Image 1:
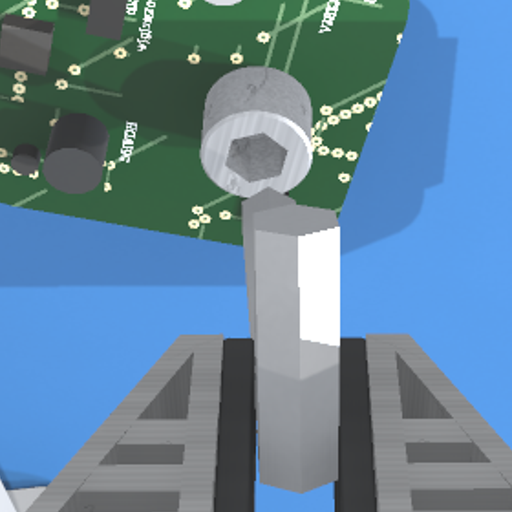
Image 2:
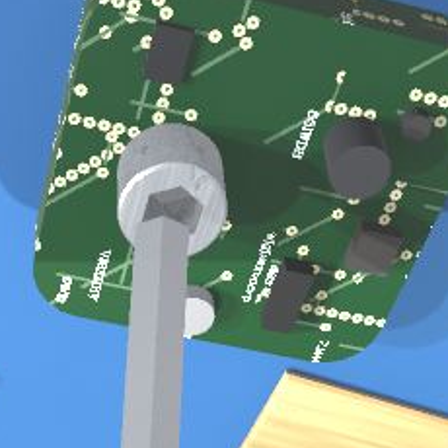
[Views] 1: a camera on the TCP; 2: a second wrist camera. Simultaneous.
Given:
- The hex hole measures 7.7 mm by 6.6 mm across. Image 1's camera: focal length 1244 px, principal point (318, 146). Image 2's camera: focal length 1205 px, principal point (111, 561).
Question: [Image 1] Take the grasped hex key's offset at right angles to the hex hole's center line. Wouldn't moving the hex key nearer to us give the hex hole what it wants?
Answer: Yes

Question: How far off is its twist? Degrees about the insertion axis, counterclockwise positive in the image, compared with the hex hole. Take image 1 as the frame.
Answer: +13

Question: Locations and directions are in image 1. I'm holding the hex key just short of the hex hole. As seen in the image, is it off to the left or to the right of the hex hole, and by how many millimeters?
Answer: To the right, 2 mm

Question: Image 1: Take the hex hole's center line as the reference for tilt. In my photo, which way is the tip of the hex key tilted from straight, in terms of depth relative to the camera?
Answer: Away from the camera

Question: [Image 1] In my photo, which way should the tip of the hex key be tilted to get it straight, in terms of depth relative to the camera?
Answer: Toward the camera

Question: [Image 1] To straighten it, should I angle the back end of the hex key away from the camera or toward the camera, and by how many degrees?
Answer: Away from the camera, 22 degrees

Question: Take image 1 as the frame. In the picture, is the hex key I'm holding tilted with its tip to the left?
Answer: Yes
